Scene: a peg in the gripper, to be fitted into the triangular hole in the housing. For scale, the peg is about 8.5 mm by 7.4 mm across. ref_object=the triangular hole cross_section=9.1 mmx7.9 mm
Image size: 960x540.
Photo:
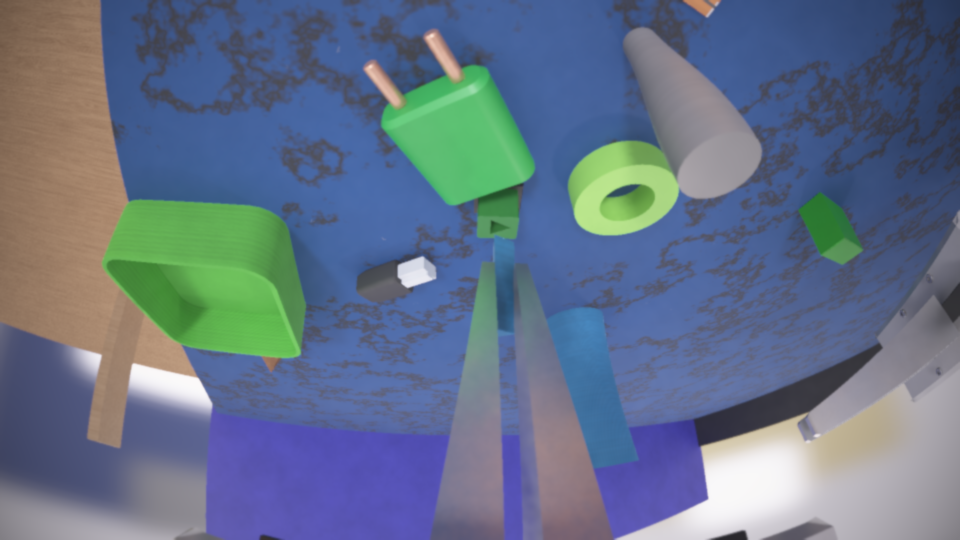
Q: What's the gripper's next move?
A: Move the peg 0.0012 m to the left and 0.0051 m further from the camera. Then push it straight in.

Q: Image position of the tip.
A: (500,241)

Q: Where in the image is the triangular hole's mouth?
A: (497,227)

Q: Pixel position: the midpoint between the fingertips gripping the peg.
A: (503,272)

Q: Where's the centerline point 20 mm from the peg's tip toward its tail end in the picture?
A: (500,290)

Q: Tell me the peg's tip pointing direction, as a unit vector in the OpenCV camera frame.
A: [0.03, -0.86, 0.50]

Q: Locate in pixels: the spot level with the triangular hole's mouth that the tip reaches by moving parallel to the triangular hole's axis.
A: (500,220)

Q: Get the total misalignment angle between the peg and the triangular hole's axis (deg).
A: 0
